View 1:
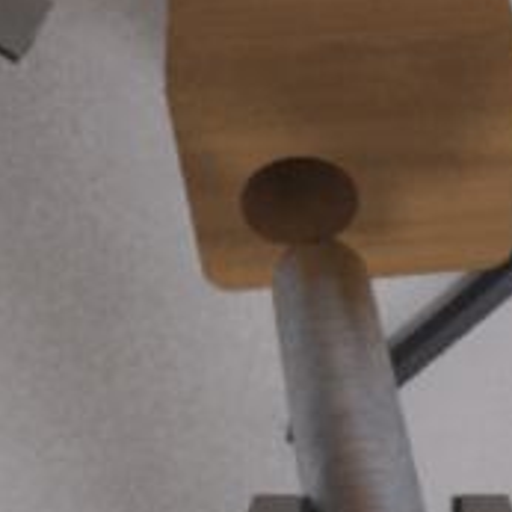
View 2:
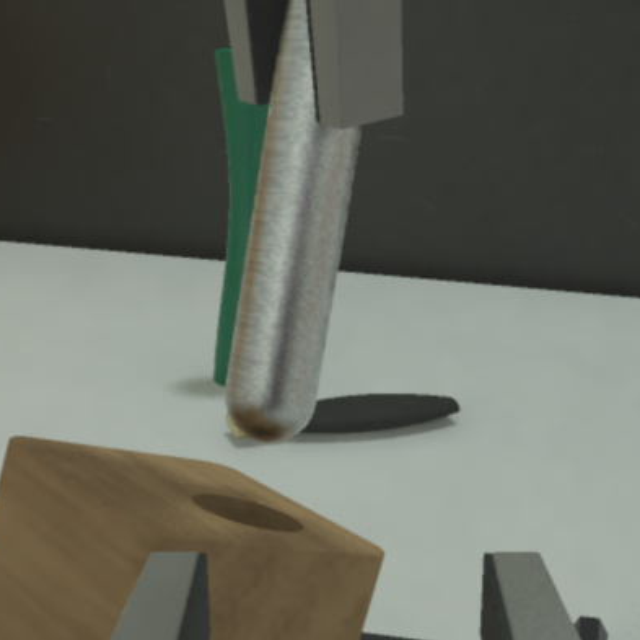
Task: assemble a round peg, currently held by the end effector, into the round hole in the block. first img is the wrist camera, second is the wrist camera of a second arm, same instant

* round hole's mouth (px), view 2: (247, 512)
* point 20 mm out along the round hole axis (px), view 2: (279, 396)
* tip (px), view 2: (263, 440)
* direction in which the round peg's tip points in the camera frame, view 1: [-0.16, -0.70, 0.70]
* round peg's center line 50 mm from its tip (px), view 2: (312, 134)
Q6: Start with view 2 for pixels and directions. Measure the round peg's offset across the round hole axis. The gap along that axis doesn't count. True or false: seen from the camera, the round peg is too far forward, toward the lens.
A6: False
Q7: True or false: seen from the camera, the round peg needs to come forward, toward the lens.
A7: True
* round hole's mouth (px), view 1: (299, 203)
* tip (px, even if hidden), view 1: (315, 256)
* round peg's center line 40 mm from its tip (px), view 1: (352, 446)
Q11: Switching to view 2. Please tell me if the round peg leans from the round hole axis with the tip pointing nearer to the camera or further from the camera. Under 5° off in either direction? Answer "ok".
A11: ok
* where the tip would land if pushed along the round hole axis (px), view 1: (311, 205)
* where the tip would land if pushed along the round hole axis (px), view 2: (244, 509)
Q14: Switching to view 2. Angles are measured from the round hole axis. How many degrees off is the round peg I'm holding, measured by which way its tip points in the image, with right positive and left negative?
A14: 6°
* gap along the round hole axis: 11.9 mm
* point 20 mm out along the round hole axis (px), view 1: (305, 292)
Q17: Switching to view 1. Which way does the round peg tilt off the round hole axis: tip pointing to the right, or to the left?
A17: left
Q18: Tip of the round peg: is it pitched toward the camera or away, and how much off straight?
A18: Away, 5°
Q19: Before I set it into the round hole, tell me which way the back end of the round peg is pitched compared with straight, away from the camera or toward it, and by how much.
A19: Toward the camera by 5°
